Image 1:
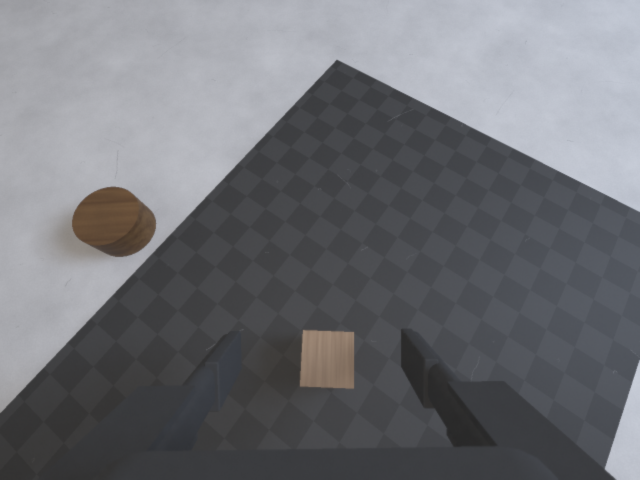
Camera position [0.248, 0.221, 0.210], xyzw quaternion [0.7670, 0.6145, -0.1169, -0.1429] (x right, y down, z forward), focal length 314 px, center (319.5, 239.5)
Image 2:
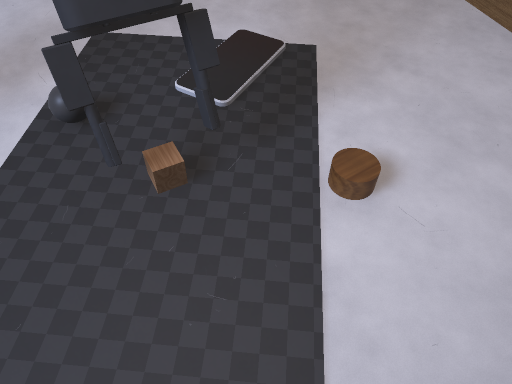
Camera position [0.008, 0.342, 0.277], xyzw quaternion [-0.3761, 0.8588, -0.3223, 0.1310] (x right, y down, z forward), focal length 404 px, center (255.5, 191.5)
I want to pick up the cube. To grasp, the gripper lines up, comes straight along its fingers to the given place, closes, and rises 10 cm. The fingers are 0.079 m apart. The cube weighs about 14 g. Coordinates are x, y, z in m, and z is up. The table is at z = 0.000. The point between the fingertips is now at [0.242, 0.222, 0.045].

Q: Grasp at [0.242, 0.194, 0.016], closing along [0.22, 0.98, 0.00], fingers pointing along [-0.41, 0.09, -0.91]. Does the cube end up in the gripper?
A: No
